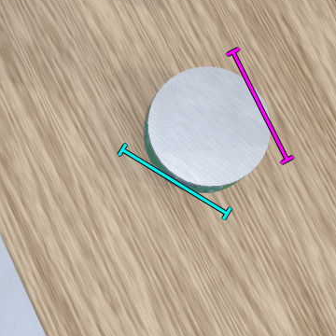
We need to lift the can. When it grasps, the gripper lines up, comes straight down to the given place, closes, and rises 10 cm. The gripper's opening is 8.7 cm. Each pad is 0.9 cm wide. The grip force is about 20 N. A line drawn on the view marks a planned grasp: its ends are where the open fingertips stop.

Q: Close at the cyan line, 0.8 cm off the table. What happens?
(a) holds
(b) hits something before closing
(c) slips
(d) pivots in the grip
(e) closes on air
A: c
